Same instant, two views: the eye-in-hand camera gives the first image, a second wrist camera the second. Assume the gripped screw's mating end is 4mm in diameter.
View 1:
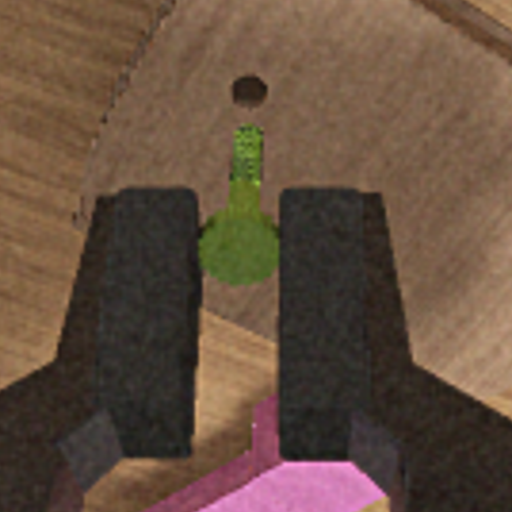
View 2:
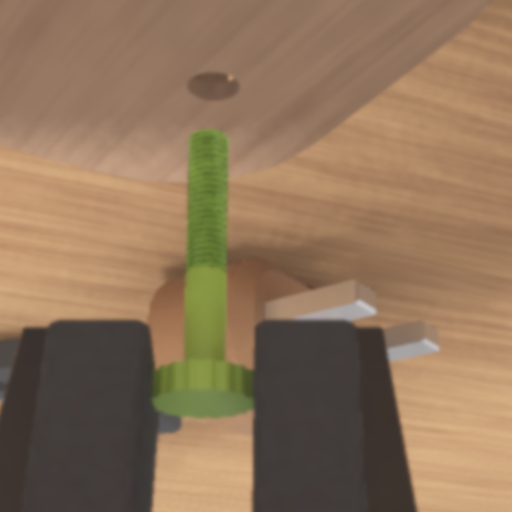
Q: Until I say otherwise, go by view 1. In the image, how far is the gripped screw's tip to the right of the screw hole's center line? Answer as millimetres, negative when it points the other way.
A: 0.5

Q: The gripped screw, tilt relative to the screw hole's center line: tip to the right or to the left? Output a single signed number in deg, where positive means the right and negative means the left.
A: 0

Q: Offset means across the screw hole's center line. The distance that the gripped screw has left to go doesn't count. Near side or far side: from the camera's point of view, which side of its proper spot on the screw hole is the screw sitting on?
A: Far side

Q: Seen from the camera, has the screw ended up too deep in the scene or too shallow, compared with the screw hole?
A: Too deep
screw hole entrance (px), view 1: (249, 91)
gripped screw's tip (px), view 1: (249, 136)
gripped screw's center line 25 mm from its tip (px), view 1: (240, 242)
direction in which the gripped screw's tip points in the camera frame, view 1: [0.00, -0.58, 0.82]
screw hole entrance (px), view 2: (213, 86)
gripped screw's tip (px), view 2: (208, 138)
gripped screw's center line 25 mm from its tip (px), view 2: (204, 383)
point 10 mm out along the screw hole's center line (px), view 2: (211, 175)
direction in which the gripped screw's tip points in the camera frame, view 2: [0.00, -0.95, 0.31]
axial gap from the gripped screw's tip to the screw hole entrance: 7.5 mm
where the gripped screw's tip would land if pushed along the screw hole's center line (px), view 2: (210, 70)
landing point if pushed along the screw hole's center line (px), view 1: (251, 110)

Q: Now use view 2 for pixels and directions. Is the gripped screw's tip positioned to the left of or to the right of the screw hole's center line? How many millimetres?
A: left, 0.4 mm

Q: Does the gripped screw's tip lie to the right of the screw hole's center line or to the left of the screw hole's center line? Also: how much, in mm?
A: left, 0.4 mm
